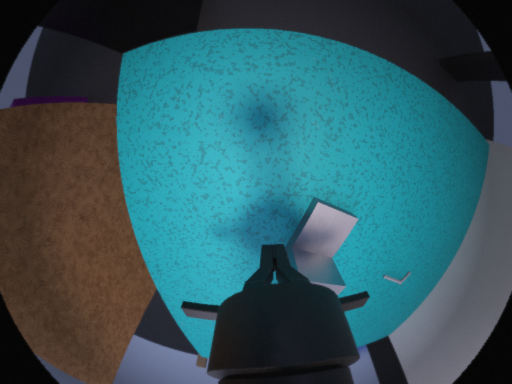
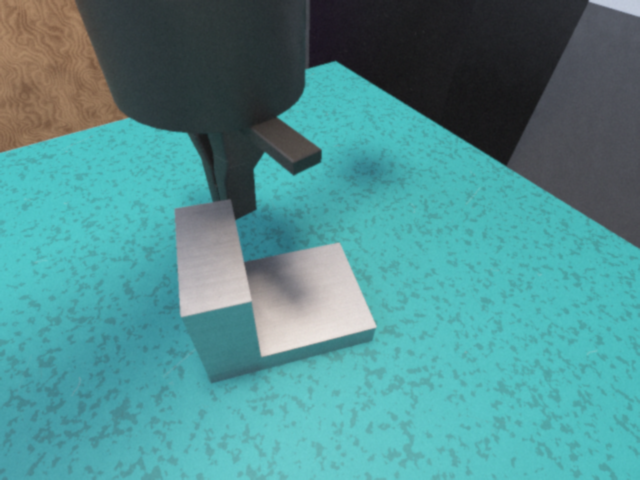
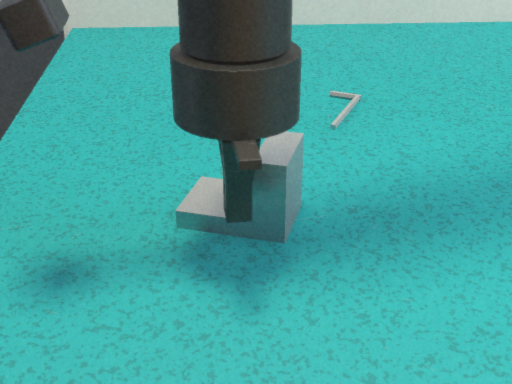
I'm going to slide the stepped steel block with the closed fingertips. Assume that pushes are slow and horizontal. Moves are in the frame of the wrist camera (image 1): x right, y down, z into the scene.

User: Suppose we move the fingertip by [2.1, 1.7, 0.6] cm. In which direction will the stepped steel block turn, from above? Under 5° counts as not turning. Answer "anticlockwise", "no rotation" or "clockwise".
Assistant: anticlockwise

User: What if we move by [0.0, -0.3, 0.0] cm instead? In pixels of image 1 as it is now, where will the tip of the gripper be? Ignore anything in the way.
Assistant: [272, 248]

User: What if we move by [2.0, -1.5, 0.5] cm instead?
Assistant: [295, 232]

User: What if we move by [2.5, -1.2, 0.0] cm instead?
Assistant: [301, 236]
